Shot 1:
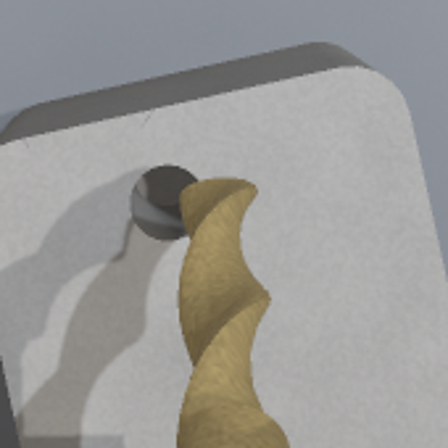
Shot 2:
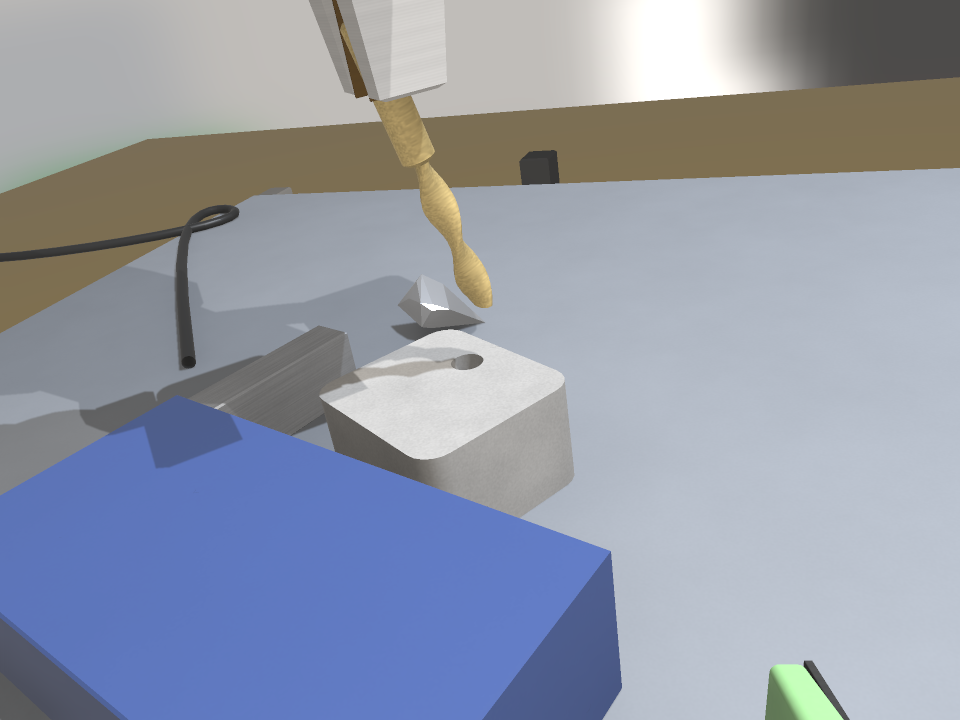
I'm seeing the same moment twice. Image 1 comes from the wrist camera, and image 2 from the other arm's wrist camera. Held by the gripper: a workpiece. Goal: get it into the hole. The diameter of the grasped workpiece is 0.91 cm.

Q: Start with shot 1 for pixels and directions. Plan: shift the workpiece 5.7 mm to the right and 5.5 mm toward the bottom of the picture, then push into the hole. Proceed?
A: Not yet. That move goes the wrong way. Swing the workpiece's rear end 14.2 degrees toward the top of the picture, pivoting on its leading end. Shift the workpiece 5.7 mm to the left and 5.5 mm toward the bottom of the picture. Then slide it straight in.
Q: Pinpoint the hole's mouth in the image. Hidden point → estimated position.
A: [167, 203]
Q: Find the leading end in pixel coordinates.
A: [218, 194]
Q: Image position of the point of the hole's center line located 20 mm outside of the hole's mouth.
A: [169, 242]
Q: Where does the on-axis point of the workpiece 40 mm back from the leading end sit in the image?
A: [230, 412]
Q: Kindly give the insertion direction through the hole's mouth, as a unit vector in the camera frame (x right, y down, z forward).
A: [-0.02, 0.02, 1.00]
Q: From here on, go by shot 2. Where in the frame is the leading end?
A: [482, 302]
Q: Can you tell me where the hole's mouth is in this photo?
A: [467, 361]
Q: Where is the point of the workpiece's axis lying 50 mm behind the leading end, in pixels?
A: [410, 141]
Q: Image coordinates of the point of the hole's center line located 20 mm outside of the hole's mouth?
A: [456, 301]
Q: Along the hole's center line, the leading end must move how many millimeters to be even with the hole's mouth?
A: 19.6 mm
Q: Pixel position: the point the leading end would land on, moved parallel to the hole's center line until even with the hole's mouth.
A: [491, 362]
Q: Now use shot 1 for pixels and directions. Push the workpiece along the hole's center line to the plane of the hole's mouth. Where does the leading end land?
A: [211, 160]
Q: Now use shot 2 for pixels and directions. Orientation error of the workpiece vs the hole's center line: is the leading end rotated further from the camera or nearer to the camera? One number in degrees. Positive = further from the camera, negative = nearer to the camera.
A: 4.4
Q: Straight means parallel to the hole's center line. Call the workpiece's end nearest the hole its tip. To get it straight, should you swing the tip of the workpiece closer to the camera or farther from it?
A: closer
